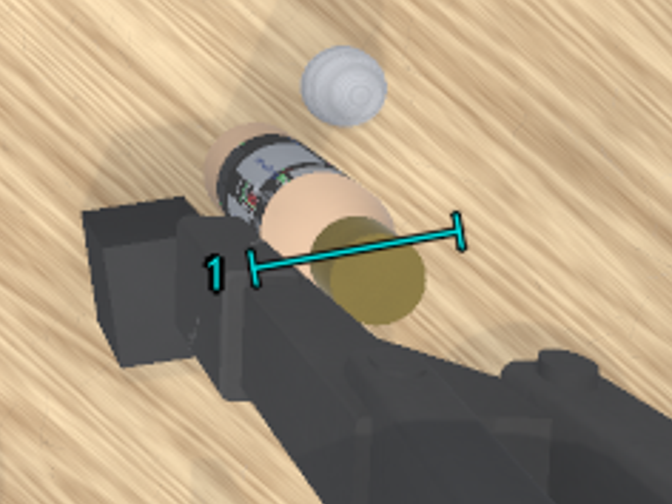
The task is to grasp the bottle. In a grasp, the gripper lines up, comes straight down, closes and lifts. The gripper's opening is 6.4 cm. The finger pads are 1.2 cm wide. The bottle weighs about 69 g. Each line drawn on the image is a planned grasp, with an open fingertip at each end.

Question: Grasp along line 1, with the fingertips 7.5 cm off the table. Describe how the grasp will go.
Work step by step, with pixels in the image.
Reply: Open fingertips: (253, 268) and (458, 231)
Way in: clear.
The fingers overlap it by 1.8 cm from their tips.
Width at the pads: 2.8 cm
Once gripped, the pads press on it about 15° from head-on.
Weight: about 69 g
Center of mass: (302, 213), 0.1 cm horizontally from the middle of where it's gripped
The pads can hold that.
Answer: It's held firmly, and lifts cleanly.
